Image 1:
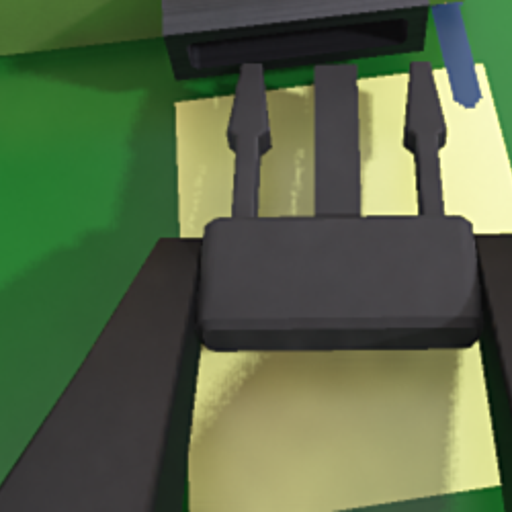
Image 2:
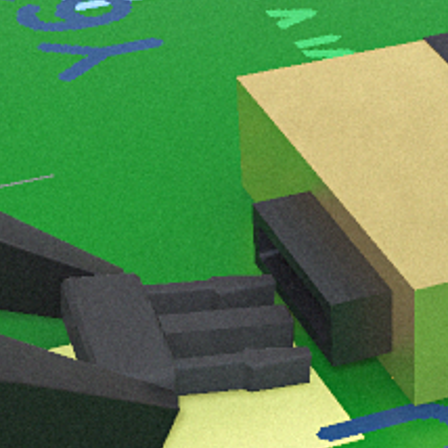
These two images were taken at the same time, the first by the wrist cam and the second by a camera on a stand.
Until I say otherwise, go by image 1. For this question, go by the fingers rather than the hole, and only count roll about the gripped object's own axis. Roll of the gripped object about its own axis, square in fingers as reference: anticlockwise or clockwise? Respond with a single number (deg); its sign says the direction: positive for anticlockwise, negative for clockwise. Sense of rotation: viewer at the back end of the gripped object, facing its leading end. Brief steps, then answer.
Across its leading end, its midline runs from (242, 75) to (429, 73)
Square in the fingers, that would run from (242, 75) to (429, 73)
So it's rolled about 0°
Answer: 0
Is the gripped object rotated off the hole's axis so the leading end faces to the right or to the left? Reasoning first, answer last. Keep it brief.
Leading end at (336, 74)
30 mm back along its center line: (338, 262)
If it were straight, that would be at (365, 267)
The difference has a component of 25.7 px to the left
At about 7.37 px/mm, that's 25.7 / 7.37 = 3.5 mm
Its back end leans asin(3.5 / 30) = 7° that way, so its leading end points to the right
Answer: Right
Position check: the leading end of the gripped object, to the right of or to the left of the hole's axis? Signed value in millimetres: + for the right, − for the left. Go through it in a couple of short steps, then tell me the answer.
Leading end at (336, 74), hole at (299, 43)
Gap along the axis ≈ 2.6 mm
Pushed straight in, it lands at (334, 59)
Its miss has a component of 32.2 px to the right
Scale that way ≈ 6.44 px/mm
Offset = 32.2 / 6.44 = 5.0 mm
Answer: +5.0
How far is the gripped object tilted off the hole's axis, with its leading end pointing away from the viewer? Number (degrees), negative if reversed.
+5
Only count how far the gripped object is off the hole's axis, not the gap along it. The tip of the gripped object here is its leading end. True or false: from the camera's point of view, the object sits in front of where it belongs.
False
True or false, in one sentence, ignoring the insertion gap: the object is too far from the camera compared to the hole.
True, it is too far from the camera.
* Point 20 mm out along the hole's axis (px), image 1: (314, 167)
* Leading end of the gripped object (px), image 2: (290, 327)
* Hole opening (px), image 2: (291, 283)
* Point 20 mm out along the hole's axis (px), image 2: (191, 306)
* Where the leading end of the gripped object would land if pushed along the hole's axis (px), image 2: (302, 324)
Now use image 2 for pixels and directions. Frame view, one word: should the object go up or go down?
up
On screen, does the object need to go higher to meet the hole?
Yes
